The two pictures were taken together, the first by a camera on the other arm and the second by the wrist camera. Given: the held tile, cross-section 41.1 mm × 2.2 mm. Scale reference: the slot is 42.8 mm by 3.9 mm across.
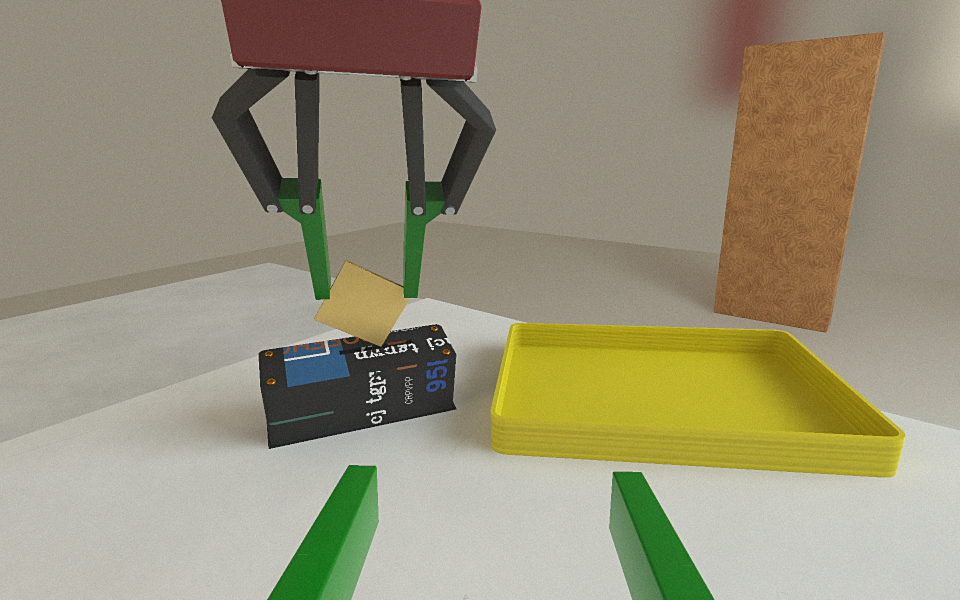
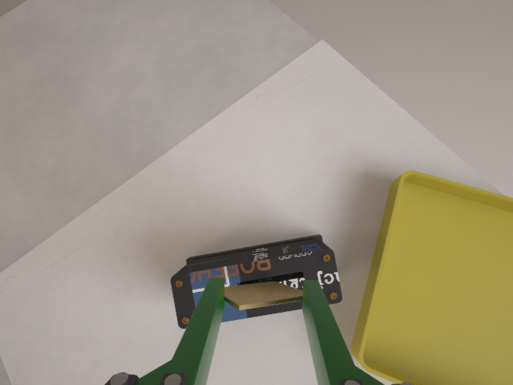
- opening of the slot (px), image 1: (376,346)
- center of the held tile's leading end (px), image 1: (348,332)
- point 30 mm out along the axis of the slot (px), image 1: (375,304)
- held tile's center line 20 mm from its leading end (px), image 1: (364,304)
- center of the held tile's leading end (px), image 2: (244,286)
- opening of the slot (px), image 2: (270,280)
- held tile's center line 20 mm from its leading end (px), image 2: (260,293)
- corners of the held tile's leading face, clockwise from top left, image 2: (211,288), (274,281), (274,284), (211,292)
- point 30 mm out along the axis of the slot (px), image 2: (271,297)
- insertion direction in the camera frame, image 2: [0.04, 0.01, 1.00]
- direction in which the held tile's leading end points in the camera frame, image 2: [-0.45, 0.12, 0.89]
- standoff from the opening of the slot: 11.4 mm
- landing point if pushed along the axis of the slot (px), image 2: (246,280)
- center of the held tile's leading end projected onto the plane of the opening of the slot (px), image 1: (349,348)
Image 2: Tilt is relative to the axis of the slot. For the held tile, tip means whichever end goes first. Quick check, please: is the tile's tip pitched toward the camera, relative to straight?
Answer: No
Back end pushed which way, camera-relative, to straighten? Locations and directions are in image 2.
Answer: Away from the camera.
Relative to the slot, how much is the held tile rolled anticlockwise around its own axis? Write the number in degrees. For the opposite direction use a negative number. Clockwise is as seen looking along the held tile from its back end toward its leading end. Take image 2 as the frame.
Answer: -11.2
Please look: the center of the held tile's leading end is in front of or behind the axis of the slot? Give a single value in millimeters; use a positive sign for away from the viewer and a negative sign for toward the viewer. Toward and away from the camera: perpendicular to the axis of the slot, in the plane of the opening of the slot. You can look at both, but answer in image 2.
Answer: +2.0
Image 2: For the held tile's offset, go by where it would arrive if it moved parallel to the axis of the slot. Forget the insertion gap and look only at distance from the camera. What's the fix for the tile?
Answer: Move it toward the camera.
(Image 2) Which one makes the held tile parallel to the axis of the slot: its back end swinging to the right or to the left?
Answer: left
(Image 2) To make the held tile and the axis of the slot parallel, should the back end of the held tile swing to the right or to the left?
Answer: left
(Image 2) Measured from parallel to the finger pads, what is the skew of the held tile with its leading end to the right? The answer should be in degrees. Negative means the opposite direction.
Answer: -28.3
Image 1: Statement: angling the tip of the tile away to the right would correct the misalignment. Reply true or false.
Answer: true
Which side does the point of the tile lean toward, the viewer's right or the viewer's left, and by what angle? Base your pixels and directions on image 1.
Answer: The viewer's left, 28.9°
